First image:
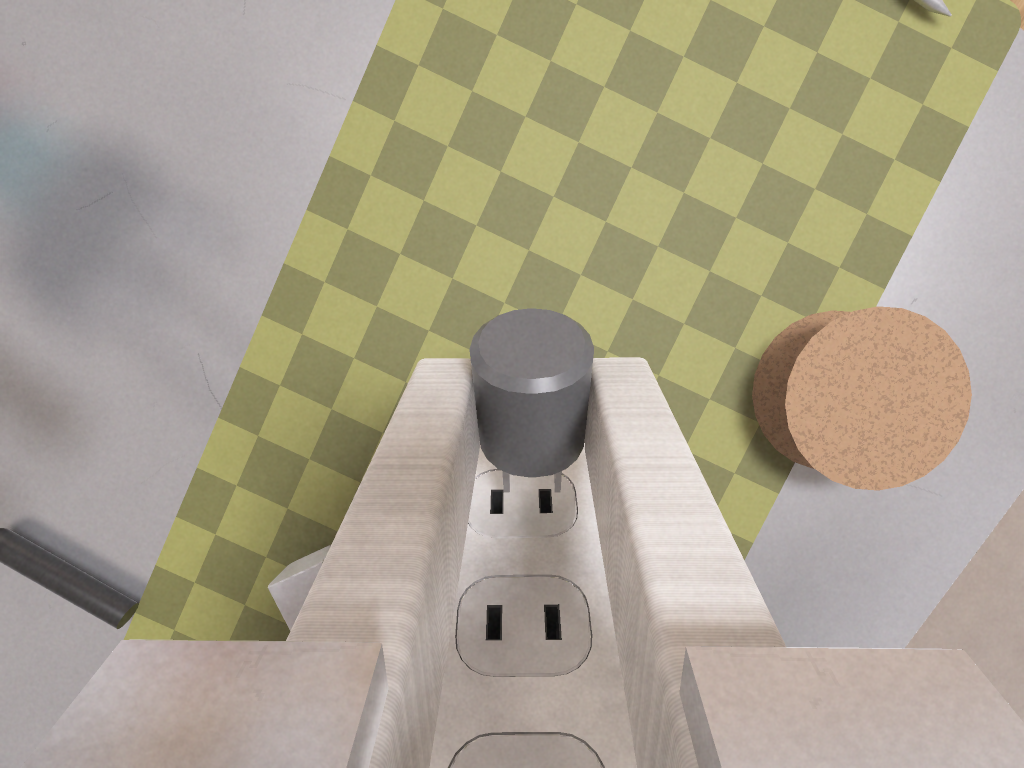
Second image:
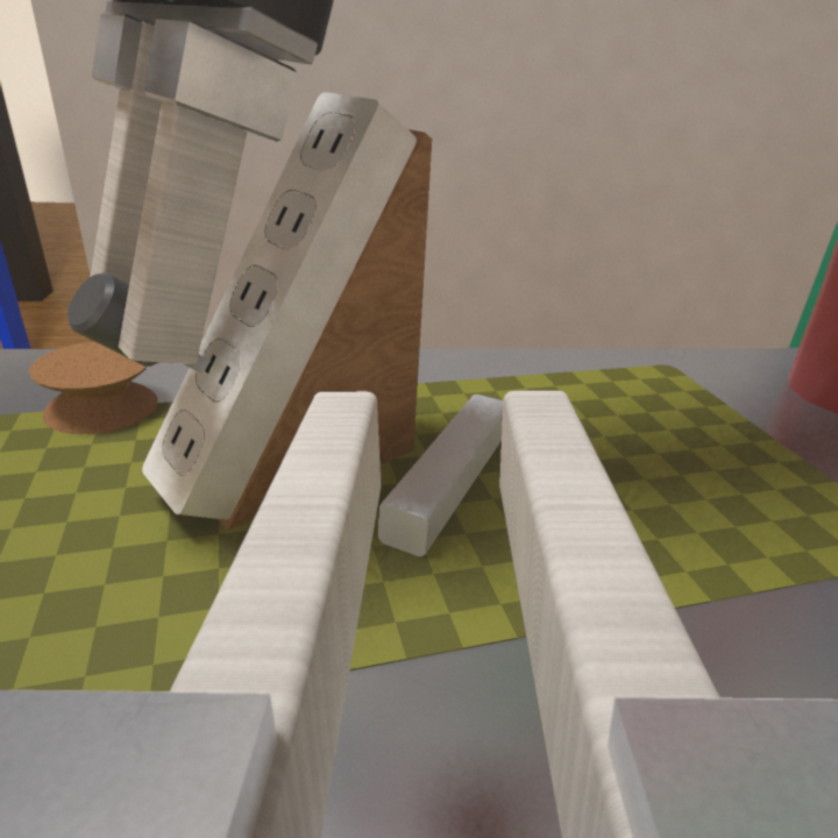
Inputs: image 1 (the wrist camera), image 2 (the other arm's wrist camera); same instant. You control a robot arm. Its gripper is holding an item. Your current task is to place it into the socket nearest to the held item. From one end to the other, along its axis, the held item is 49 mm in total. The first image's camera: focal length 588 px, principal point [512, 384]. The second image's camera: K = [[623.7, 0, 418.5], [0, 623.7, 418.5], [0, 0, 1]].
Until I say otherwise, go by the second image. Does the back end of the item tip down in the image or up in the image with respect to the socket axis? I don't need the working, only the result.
up
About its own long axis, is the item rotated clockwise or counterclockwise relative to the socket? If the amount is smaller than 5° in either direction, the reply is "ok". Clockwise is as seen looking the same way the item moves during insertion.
ok
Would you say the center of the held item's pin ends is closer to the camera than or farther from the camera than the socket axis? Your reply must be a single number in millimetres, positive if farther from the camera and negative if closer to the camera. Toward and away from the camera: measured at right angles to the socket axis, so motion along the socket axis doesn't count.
3
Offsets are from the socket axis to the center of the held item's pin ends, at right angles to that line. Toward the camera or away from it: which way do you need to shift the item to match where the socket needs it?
Toward
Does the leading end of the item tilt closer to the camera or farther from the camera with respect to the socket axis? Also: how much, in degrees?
farther, 2°
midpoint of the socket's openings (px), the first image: [521, 501]
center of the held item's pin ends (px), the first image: [532, 482]
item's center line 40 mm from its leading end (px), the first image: [531, 374]
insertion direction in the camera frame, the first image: [0.02, 0.78, 0.62]
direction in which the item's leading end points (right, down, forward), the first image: [0.03, 0.68, 0.74]
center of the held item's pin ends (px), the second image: [198, 361]
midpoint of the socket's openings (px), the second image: [217, 369]
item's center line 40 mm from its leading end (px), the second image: [110, 312]
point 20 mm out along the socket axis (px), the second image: [173, 354]
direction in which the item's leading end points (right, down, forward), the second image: [0.51, 0.36, 0.78]
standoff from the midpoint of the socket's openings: 7 mm
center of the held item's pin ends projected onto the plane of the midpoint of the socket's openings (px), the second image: [214, 366]
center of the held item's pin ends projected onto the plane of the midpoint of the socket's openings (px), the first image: [531, 501]
